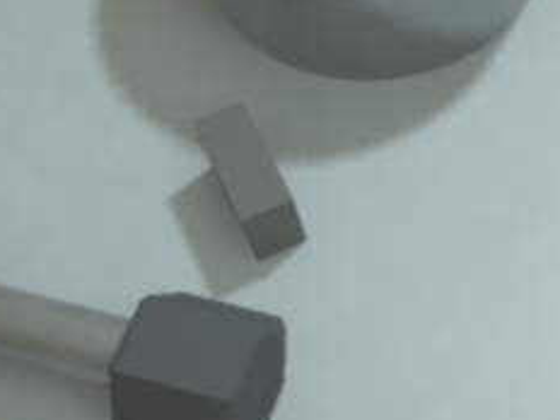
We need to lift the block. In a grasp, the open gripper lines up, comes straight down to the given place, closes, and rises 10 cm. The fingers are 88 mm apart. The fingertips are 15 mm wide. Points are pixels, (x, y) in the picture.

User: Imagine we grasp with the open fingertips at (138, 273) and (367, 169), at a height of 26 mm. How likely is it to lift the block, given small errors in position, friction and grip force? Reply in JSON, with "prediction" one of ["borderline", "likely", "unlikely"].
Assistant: {"prediction": "likely"}
